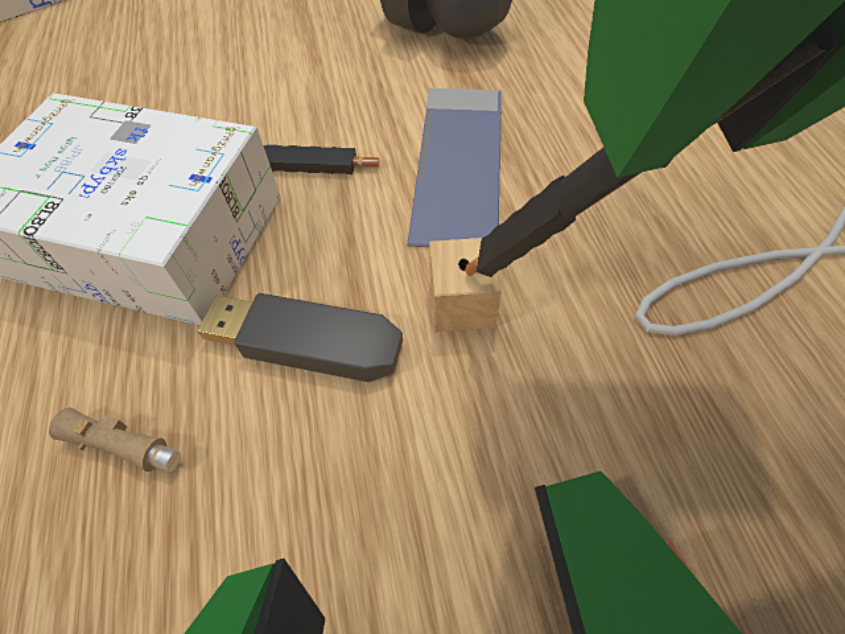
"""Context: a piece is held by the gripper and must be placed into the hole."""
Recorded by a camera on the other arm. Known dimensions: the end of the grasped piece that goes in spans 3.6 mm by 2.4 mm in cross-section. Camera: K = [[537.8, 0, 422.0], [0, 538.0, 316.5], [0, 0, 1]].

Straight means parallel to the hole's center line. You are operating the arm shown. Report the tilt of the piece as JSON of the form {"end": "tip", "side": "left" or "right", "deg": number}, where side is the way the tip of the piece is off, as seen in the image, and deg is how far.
{"end": "tip", "side": "left", "deg": 25}
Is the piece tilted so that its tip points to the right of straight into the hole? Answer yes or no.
no
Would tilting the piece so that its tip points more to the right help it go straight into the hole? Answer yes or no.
yes
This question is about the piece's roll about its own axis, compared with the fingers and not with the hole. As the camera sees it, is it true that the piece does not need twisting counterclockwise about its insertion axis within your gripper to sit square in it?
No
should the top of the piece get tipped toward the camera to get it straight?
no
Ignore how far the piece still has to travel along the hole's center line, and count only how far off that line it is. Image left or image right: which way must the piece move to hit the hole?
Image left
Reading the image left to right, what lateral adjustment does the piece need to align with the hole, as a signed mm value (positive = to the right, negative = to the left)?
-1.5 mm
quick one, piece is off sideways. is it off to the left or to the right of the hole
to the right
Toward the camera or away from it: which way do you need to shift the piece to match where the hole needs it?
Away
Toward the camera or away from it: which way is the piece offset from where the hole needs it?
Toward
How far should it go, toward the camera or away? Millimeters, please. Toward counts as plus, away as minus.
-3.2 mm
